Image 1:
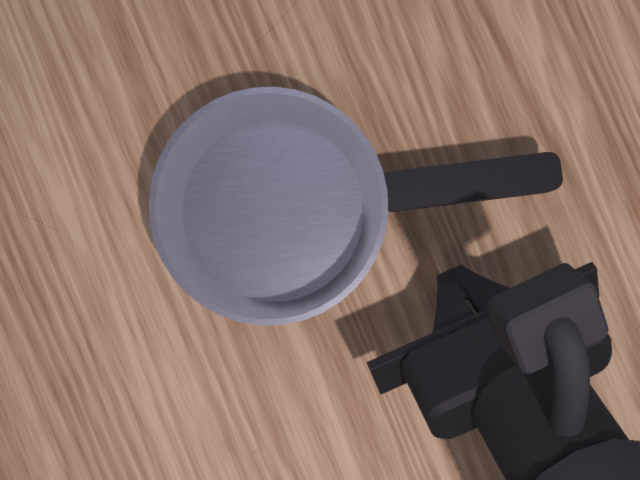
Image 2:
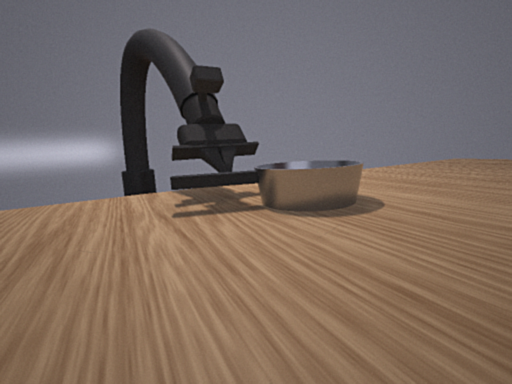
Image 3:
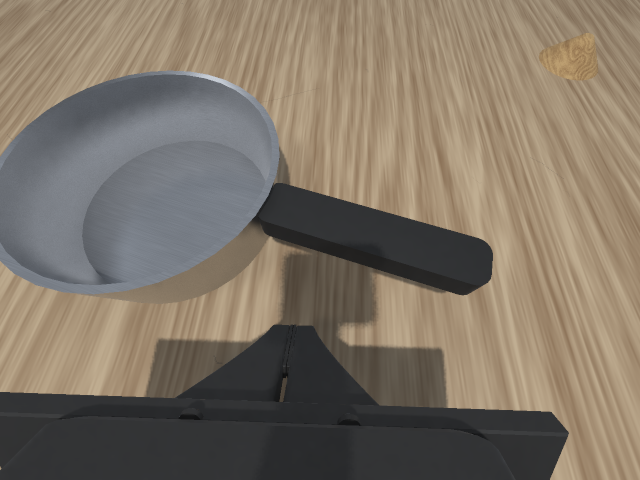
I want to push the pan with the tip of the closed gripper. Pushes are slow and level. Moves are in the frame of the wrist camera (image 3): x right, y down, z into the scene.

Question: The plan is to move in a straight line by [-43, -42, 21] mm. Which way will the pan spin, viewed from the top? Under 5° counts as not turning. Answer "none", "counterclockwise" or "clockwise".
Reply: none

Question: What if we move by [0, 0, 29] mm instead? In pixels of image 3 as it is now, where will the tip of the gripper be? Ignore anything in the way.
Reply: [299, 310]

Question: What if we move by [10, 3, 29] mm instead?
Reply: [320, 317]

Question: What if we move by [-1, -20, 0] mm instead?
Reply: [291, 278]

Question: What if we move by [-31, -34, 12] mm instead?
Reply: [223, 241]

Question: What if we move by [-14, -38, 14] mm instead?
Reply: [265, 231]
